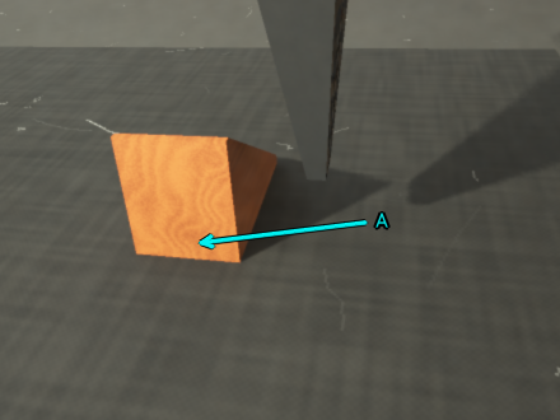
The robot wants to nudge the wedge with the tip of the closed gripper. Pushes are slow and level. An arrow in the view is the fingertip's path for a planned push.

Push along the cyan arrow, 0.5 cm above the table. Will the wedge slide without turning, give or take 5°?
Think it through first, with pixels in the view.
The push goes from (364, 222) to (201, 242).
In the view, it goes mostly left.
The center of mass is at (202, 181). Projected to the push's height, it's at (205, 202).
The push's line passes below the center of mass.
Pushing left, below the center of mass, turns it clockwise.
Answer: No
